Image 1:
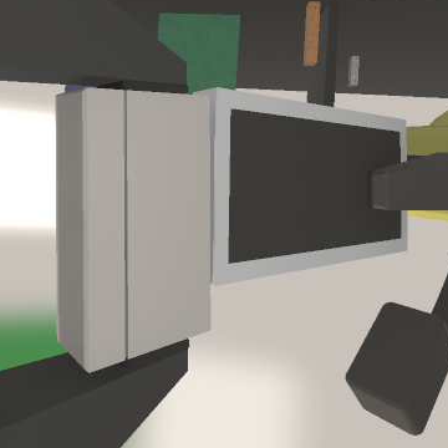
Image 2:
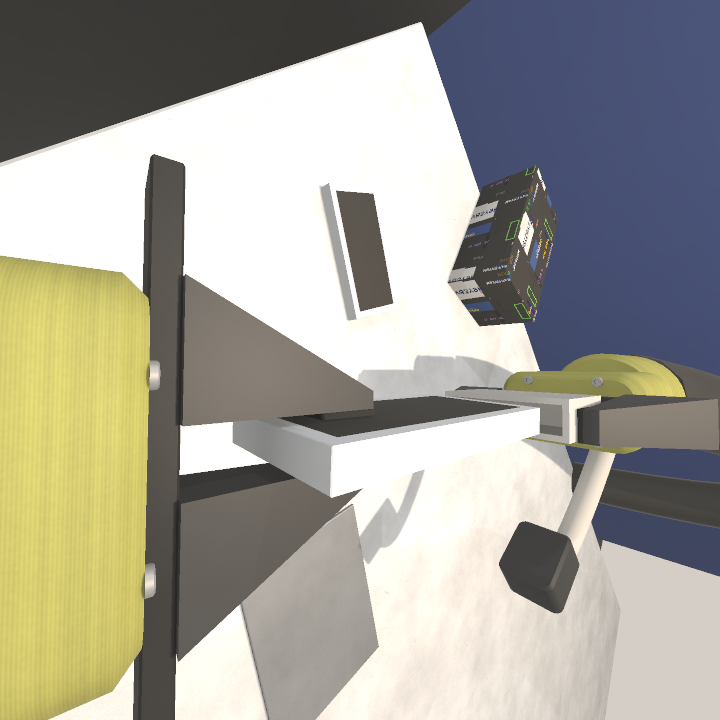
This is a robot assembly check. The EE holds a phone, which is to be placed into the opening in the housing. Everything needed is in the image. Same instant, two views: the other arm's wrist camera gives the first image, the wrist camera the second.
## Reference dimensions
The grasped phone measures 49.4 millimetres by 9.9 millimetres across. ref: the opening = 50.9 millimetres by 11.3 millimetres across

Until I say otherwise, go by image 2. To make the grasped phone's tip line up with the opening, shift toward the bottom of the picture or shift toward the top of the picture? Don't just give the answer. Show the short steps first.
Leading end at (479, 411), opening at (497, 413)
Gap along the axis ≈ 4.6 mm
Pushed straight in, it lands at (485, 410)
Its miss has a component of 4.1 px toward the top of the picture
Scale that way ≈ 2.37 px/mm
Offset = 4.1 / 2.37 = 1.7 mm
So: Down
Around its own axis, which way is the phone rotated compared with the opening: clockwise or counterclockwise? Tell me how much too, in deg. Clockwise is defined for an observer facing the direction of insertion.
Clockwise, 3°
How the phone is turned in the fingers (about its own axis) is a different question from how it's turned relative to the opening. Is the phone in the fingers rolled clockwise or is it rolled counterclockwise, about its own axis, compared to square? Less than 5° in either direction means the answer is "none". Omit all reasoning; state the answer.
none
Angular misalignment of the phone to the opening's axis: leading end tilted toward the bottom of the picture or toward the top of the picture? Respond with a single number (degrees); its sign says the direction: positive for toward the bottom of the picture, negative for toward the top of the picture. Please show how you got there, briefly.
Leading end at (479, 411)
50 mm back along its center line: (400, 423)
If it were straight, that would be at (393, 422)
The difference has a component of 2.6 px toward the bottom of the picture
At about 3.03 px/mm, that's 2.6 / 3.03 = 0.9 mm
Its tail end leans asin(0.9 / 50) = 1° that way, so its leading end points toward the top of the picture
So: -1
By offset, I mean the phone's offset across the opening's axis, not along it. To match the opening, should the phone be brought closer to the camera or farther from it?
Closer
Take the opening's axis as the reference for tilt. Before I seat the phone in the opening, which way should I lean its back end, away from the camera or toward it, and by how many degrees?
Away from the camera, by 4 degrees.
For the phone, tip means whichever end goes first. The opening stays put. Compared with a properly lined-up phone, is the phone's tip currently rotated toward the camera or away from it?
The tip is rotated 4° away from the camera.
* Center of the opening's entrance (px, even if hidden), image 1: (189, 208)
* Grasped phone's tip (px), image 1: (202, 184)
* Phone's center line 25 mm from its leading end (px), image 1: (267, 184)
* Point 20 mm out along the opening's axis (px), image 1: (245, 201)
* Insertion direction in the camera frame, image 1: [-0.82, 0.01, -0.57]
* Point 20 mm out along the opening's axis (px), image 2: (469, 417)
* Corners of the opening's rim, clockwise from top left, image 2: (448, 396), (562, 405), (562, 436), (448, 419)
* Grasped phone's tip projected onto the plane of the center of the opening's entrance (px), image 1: (188, 185)
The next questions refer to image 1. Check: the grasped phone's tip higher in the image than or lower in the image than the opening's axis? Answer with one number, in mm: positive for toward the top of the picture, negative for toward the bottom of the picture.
5.8
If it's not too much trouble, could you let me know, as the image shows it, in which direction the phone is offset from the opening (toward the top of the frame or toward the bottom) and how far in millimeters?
Toward the top of the frame, 5.8 mm
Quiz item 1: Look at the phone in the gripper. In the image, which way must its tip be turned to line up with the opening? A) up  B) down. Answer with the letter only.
B
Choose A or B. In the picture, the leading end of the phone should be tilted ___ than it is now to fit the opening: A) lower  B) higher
A
